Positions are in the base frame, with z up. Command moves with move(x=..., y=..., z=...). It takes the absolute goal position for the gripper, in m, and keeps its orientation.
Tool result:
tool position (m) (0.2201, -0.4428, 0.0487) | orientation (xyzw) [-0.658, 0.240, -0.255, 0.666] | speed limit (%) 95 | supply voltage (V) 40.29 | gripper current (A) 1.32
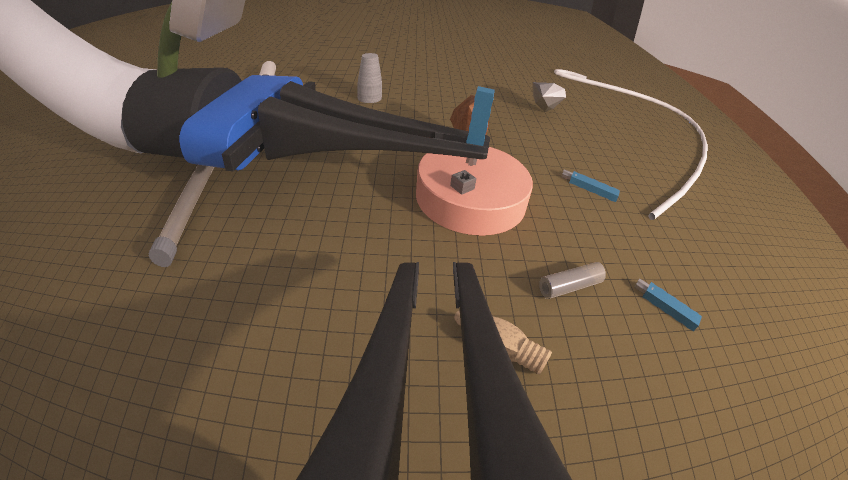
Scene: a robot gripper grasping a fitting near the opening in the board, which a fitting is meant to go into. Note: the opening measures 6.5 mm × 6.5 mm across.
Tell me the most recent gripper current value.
1.32 A
